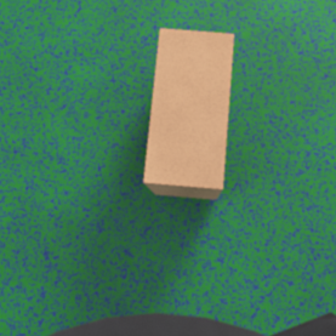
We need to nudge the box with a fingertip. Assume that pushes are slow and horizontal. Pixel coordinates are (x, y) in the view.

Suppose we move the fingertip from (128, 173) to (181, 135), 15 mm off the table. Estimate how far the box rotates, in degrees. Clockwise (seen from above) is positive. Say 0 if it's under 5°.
-25
